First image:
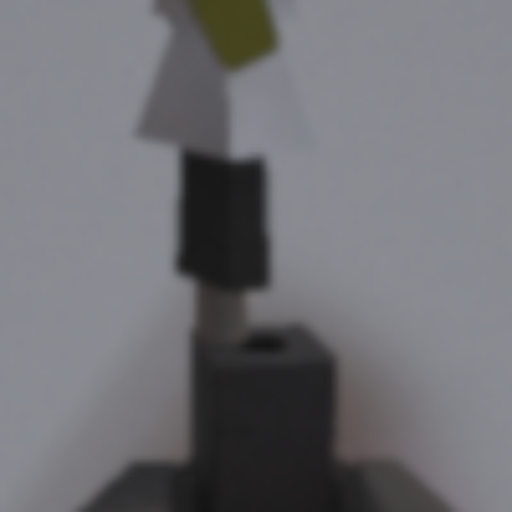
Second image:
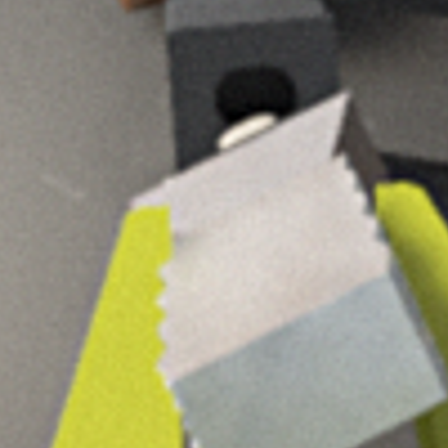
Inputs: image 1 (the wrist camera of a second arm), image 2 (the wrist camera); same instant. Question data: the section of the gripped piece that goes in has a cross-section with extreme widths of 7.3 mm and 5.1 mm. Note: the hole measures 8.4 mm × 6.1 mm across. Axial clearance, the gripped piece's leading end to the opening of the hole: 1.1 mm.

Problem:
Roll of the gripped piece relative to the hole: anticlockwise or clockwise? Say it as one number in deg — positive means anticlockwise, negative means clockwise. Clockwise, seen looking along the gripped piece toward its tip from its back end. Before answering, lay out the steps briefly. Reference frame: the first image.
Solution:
Across its tip, its midline runs from [203, 338] to [240, 332]
Matched to the hole, that would run from [200, 336] to [243, 334]
So it's rolled about 21° anticlockwise
Final answer: +21
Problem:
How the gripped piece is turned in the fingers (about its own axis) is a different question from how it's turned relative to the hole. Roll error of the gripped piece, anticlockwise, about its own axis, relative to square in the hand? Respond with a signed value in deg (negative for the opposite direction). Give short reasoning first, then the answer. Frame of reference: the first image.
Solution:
Across its tip, its midline runs from [203, 338] to [240, 332]
Square in the fingers, that would run from [200, 336] to [243, 334]
So it's rolled about 21° anticlockwise
Final answer: +21
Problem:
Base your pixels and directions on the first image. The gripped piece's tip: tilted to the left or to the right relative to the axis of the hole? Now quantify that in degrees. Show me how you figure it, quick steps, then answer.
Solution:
Tip at [221, 335]
20 mm back along its center line: [222, 162]
If it were straight, that would be at [222, 162]
The difference has a component of 0.0 px to the right
At about 8.92 px/mm, that's 0.0 / 8.92 = 0.0 mm
Its back end leans asin(0.0 / 20) = 0° that way
Final answer: 0°
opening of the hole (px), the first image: [261, 343]
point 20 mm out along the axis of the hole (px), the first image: [263, 172]
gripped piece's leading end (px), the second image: [254, 148]
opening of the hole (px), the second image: [255, 97]
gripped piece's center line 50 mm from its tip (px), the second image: [291, 313]
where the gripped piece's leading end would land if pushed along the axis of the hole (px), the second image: [254, 145]
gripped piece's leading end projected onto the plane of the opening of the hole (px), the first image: [221, 344]
